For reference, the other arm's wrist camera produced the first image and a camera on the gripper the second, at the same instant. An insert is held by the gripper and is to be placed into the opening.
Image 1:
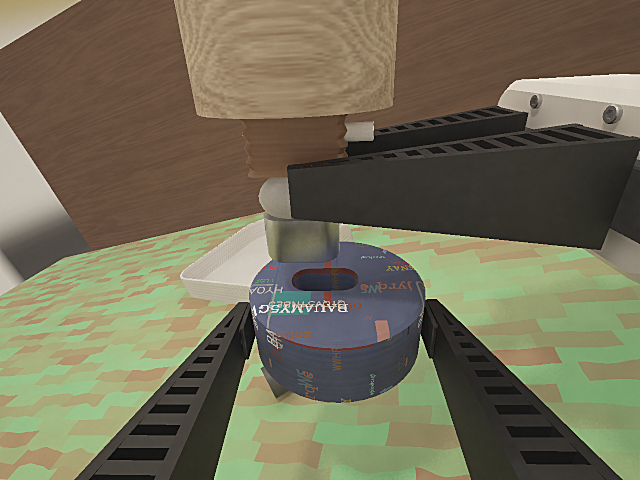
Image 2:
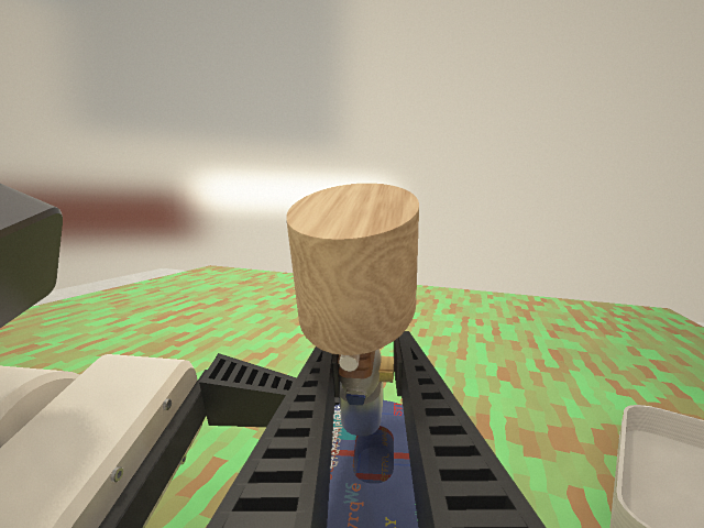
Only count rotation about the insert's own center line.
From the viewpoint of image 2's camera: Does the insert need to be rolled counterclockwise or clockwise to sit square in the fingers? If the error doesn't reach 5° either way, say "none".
counterclockwise
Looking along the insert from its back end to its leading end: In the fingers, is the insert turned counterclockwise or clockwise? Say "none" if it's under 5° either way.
clockwise
